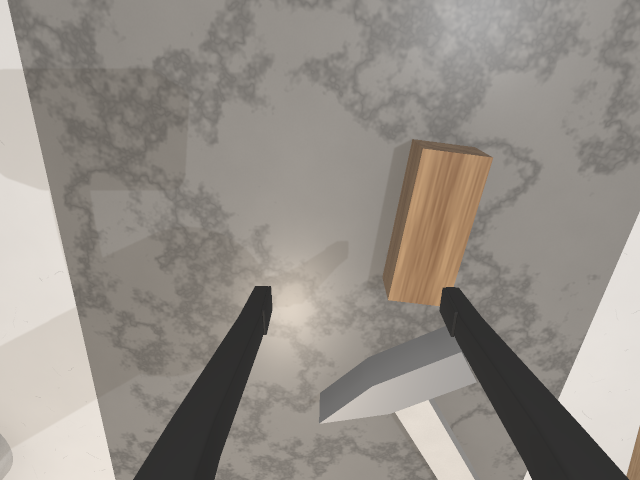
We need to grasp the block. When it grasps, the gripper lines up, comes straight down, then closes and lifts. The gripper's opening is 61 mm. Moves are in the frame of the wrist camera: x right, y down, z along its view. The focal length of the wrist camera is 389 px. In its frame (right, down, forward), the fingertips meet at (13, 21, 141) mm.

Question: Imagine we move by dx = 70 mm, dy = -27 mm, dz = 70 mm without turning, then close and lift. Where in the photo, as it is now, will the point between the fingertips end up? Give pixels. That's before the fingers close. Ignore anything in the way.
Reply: (473, 228)

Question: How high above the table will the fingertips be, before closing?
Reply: 12 mm

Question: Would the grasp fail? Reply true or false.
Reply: true

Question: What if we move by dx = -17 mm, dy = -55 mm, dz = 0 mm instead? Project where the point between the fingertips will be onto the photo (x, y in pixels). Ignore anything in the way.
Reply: (309, 147)

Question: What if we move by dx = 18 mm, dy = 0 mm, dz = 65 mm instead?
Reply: (378, 280)

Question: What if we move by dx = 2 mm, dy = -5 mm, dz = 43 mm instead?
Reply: (351, 273)

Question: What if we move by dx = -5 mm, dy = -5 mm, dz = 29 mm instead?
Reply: (337, 276)

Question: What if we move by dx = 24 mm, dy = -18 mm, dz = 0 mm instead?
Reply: (422, 248)

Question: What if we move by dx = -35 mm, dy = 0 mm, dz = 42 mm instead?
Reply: (272, 284)

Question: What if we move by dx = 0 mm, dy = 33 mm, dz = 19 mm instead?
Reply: (351, 371)
